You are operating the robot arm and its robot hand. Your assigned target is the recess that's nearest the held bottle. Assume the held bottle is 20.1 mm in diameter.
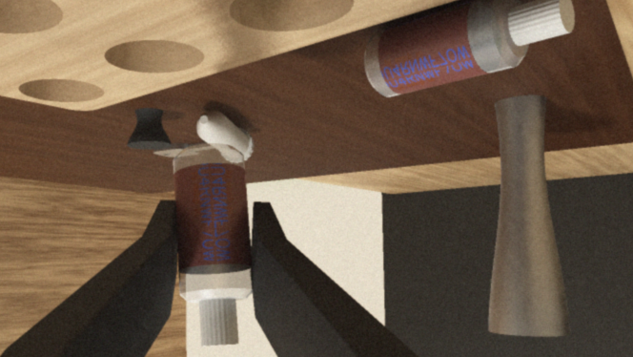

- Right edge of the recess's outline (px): (204, 57)
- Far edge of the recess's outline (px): (156, 73)

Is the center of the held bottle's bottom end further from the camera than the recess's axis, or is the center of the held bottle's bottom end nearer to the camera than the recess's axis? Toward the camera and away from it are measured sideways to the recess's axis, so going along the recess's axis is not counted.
Nearer

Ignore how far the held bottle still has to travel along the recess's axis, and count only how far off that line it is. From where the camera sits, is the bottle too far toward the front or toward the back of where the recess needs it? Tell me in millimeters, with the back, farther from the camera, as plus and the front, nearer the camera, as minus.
-2 mm
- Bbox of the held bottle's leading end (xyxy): [180, 143, 236, 161]

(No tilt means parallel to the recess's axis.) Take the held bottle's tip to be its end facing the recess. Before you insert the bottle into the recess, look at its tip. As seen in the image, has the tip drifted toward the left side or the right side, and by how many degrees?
The left side, 2 degrees

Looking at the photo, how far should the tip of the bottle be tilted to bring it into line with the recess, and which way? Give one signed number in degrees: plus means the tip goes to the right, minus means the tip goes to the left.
2°
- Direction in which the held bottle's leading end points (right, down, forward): [-0.06, -0.98, 0.19]

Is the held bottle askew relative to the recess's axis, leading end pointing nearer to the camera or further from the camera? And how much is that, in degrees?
Further, 8°
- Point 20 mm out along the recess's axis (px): (155, 127)
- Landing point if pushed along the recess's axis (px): (207, 55)
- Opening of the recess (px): (154, 57)
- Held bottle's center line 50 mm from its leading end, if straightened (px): (210, 331)
